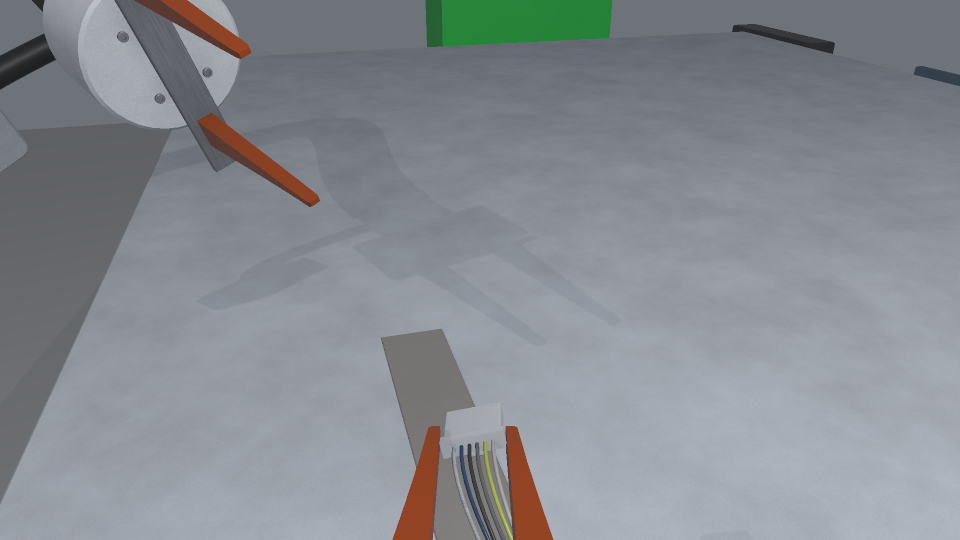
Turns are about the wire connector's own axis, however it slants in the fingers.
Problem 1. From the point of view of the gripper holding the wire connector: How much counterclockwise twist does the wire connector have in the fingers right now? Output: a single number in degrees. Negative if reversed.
12.7
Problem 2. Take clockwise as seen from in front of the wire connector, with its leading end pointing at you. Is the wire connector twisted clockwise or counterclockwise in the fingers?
Clockwise
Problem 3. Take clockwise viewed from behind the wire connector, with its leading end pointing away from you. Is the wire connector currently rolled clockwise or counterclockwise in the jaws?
Counterclockwise
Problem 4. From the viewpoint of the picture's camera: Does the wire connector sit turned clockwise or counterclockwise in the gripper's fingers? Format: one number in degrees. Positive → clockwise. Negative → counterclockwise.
-12.7
